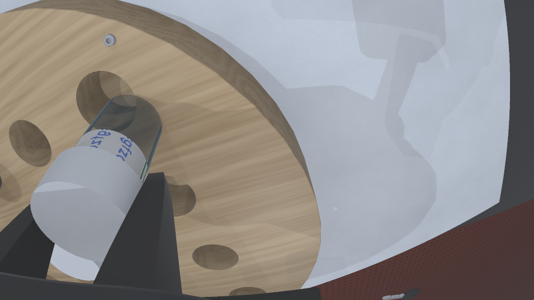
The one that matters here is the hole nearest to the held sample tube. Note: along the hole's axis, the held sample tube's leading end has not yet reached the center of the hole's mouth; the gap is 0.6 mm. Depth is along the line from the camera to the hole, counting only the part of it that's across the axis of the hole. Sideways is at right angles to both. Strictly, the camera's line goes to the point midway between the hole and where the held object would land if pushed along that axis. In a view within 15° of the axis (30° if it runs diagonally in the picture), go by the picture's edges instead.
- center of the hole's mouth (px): (105, 103)
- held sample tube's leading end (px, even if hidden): (131, 123)
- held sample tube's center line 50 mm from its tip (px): (87, 211)
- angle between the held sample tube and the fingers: 2 deg
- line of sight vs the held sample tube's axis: 34 deg
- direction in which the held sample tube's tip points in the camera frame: [-0.11, -0.56, 0.82]
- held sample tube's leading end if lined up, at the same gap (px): (104, 103)
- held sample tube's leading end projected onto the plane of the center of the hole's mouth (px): (131, 122)
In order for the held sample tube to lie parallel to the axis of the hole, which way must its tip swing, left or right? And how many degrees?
right, 1 deg
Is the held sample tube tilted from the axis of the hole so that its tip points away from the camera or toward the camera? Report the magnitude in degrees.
away, 2 deg
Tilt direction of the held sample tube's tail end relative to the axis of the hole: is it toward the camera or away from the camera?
toward
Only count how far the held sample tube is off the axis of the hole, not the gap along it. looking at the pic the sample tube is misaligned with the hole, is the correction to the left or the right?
to the left
